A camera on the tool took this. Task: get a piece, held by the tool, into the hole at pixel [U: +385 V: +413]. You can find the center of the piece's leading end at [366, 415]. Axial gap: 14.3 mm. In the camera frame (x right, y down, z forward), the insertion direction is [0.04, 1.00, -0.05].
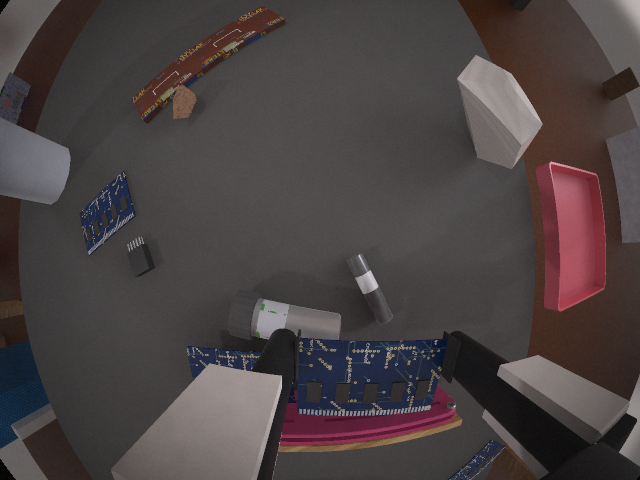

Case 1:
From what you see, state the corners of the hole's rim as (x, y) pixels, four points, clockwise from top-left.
[324, 418], [438, 401], [440, 403], [325, 421]
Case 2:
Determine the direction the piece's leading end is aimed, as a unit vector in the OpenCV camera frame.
[-0.07, 1.00, -0.02]
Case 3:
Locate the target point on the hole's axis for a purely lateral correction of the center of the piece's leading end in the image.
[386, 396]
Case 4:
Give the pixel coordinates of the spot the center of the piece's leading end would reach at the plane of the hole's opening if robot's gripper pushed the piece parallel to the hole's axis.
[365, 433]
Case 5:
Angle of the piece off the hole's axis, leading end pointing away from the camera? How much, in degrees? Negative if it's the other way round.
0
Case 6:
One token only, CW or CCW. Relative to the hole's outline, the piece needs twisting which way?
CCW
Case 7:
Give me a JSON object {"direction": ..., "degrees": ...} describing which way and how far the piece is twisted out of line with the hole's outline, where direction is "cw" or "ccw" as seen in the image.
{"direction": "cw", "degrees": 2}
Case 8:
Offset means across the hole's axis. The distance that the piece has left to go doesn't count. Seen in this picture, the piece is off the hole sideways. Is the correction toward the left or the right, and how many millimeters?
Toward the right, 10.7 mm
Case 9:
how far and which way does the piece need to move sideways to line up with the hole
10.7 mm right
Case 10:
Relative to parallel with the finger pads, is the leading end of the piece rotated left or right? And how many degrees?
0°
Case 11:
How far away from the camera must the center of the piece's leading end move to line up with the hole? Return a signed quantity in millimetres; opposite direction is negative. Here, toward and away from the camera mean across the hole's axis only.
19.1
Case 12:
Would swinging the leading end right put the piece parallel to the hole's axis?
yes
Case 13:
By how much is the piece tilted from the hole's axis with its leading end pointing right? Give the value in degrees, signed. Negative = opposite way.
-6
